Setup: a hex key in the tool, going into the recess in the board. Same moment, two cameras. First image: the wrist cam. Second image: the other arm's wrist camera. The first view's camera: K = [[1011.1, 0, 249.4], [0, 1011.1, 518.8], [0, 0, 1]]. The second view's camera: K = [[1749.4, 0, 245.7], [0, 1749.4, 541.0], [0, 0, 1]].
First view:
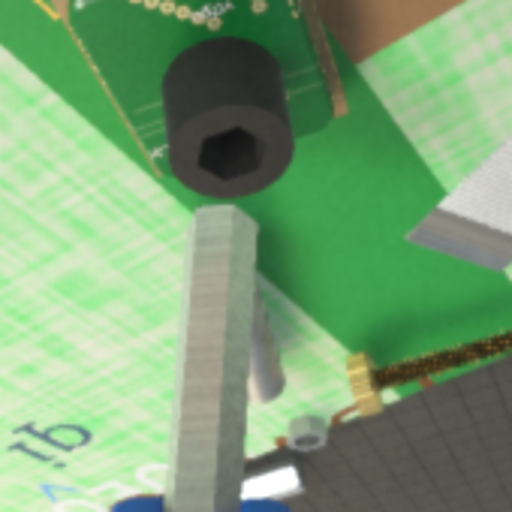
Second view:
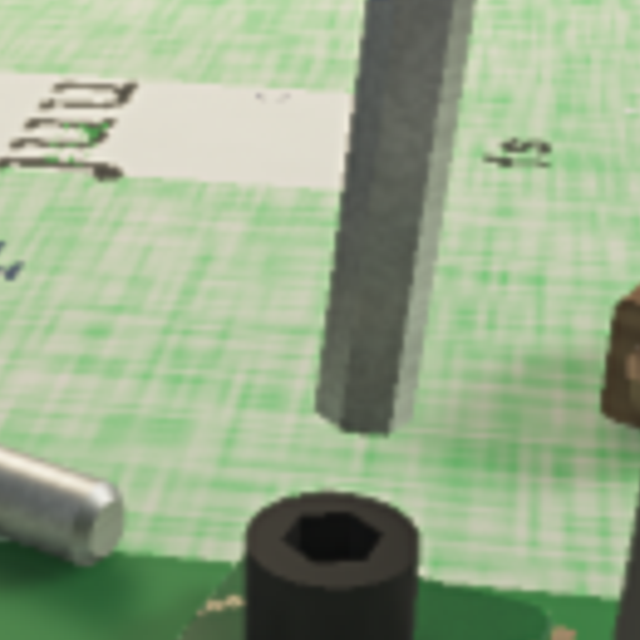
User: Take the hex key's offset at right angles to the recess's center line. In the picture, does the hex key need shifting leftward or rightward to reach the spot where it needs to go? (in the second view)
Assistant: It needs shifting leftward.
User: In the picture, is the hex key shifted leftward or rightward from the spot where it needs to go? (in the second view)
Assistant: It's shifted rightward.
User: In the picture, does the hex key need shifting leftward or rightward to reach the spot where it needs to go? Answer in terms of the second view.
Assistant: It needs shifting leftward.
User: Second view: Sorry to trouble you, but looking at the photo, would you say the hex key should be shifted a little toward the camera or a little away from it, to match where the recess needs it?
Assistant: toward
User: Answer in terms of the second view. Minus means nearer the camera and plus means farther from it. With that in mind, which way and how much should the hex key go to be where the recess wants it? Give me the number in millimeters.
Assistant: -1.5 mm
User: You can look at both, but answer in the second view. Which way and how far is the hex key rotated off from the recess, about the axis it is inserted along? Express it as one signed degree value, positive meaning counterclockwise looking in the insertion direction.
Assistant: -8°
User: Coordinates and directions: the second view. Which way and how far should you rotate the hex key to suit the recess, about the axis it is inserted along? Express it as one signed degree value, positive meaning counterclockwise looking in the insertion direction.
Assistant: +8°
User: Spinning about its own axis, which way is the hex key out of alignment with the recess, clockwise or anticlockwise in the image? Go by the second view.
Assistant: It's out clockwise.
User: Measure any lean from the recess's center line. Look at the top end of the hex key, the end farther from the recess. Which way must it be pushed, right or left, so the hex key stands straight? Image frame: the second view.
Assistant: Left
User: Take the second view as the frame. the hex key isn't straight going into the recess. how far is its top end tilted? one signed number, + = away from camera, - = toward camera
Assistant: +8°
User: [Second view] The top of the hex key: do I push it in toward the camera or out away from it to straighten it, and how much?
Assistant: In toward the camera, 8 degrees
